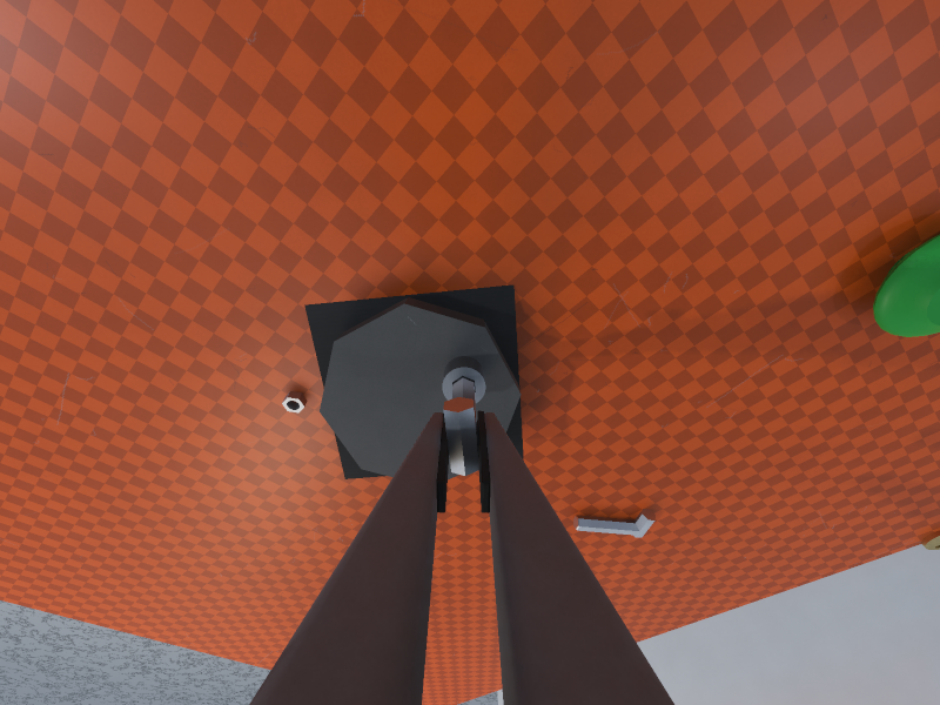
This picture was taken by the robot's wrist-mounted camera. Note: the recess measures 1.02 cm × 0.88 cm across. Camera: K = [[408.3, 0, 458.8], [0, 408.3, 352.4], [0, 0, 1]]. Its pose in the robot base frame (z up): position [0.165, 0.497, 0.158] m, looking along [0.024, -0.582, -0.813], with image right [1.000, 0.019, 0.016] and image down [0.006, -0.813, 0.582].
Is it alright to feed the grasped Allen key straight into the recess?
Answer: Yes. It's lined up and straight, so guide it straight in.

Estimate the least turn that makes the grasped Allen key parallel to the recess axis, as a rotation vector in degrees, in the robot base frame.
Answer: [0, 0, 0]

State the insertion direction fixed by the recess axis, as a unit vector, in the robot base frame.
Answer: [0.03, -0.27, -0.96]

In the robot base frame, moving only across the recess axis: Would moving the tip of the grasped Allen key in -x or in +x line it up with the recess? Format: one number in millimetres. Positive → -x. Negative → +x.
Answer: 0.0
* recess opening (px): x=463, y=387
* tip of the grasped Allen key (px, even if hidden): x=464, y=388
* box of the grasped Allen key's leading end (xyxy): [454, 379, 473, 397]
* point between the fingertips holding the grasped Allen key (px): x=463, y=422
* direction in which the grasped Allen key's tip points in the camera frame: [0.01, -0.34, 0.94]
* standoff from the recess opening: 0.8 mm
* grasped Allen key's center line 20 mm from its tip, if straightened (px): x=464, y=412
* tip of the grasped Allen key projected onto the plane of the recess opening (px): x=464, y=387
